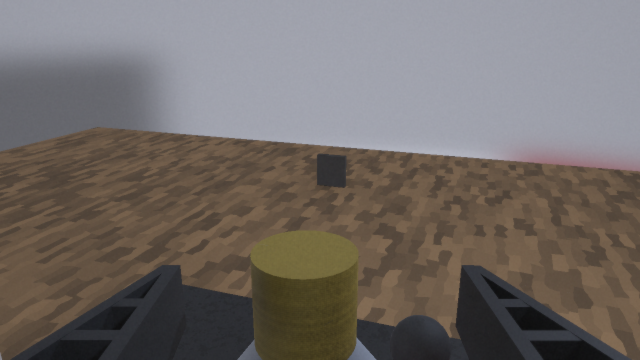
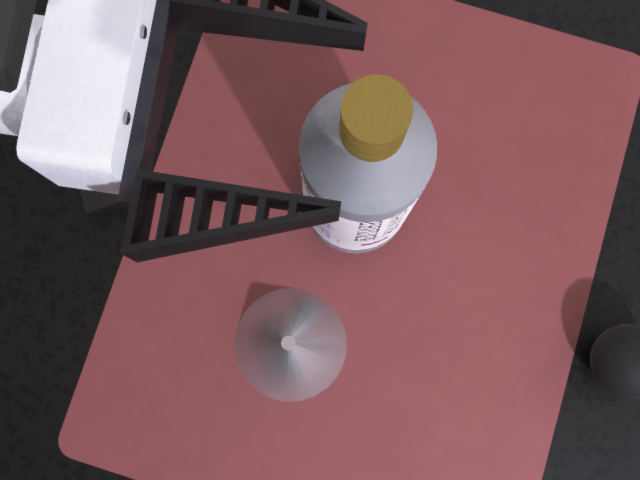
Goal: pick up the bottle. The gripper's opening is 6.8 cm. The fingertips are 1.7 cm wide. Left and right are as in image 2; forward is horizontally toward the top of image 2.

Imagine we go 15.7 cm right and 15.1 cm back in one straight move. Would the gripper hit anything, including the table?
Yes.
